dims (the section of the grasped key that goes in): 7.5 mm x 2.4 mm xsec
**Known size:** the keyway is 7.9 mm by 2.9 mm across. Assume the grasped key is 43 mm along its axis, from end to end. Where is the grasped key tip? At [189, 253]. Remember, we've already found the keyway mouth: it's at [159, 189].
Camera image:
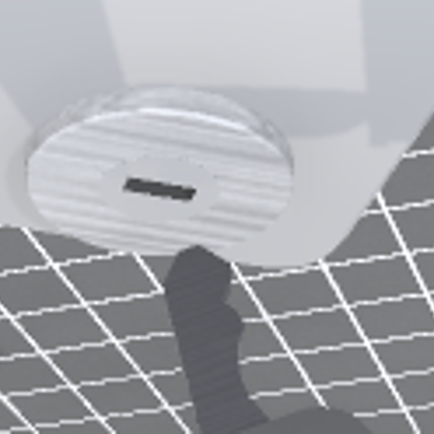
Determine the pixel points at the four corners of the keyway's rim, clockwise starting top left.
[128, 176], [197, 188], [190, 201], [121, 190]

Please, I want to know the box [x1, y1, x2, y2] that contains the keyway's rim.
[121, 176, 197, 201]

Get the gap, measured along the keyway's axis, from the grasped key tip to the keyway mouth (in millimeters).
7 mm

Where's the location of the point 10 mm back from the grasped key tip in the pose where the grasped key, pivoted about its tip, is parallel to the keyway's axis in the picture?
[185, 353]

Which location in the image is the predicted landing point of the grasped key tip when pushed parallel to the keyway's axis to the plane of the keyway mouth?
[191, 186]

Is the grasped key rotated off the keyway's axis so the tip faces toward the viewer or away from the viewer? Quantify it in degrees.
away, 2.2°

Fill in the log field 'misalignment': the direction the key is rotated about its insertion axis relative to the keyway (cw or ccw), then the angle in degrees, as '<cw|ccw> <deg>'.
ccw 18.7

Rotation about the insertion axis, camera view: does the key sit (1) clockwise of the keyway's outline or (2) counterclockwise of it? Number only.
2

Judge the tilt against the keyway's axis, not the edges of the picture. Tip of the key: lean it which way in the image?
Right

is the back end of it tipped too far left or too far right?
right

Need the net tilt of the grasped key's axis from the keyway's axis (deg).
18.0°
